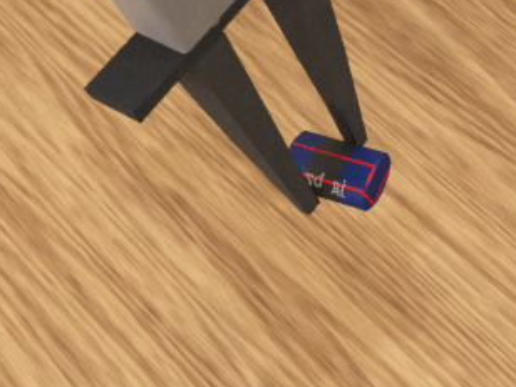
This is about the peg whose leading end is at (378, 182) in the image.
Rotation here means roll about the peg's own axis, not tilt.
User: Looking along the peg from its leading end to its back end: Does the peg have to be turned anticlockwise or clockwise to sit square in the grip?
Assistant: Clockwise
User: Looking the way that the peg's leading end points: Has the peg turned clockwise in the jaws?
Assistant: Yes
